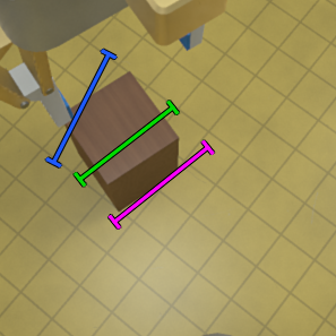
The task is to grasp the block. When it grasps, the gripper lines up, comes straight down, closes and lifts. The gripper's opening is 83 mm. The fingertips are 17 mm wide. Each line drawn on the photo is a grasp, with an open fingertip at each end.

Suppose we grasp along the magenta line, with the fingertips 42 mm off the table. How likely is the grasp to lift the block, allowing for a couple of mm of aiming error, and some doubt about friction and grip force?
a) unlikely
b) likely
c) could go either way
a
